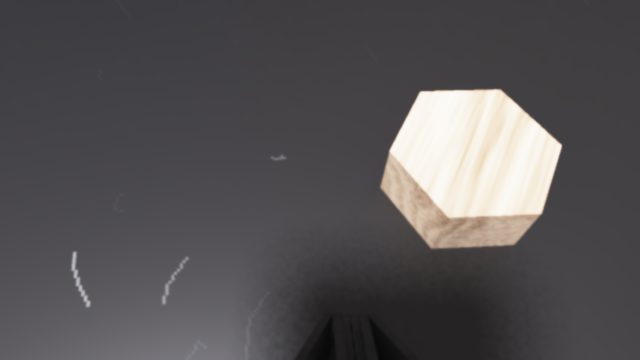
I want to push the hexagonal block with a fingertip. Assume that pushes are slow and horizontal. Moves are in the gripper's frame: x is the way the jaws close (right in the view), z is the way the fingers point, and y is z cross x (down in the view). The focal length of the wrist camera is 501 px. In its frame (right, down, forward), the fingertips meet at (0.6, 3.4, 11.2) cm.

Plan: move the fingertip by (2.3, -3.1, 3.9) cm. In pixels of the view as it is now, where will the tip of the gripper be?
(425, 150)

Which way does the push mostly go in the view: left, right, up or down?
up

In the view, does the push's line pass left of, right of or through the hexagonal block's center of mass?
Left of it

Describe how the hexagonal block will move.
It slides, and turns clockwise by about 20° (seen from above).
